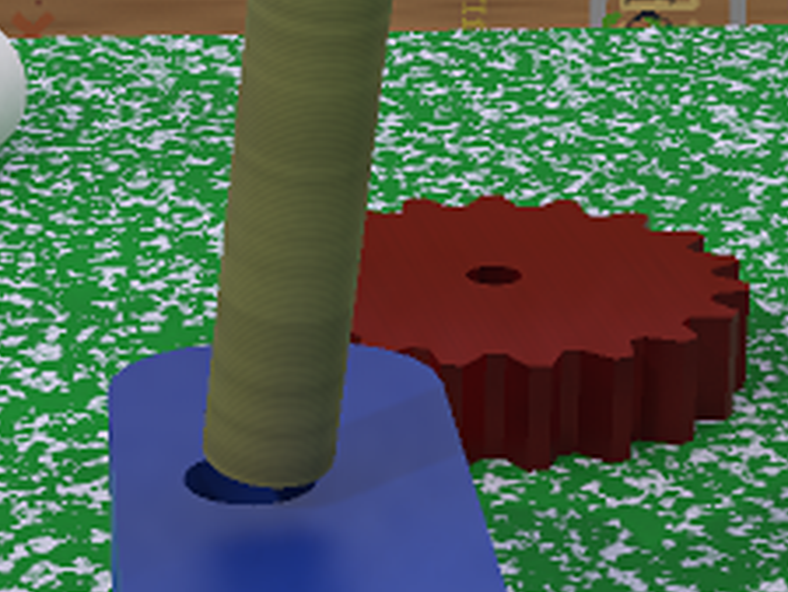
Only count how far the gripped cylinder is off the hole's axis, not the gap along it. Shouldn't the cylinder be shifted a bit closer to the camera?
No
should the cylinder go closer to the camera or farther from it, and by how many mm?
farther from the camera, 4 mm
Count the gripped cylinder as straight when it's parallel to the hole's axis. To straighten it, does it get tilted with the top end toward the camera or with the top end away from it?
Top away
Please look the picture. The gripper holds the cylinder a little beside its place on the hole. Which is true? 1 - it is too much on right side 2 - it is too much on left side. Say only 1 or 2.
1
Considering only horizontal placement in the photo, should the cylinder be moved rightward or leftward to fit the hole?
It should be moved leftward.
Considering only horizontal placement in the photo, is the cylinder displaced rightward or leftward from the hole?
It's displaced rightward.
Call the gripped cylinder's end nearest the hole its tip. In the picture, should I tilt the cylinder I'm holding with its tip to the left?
No
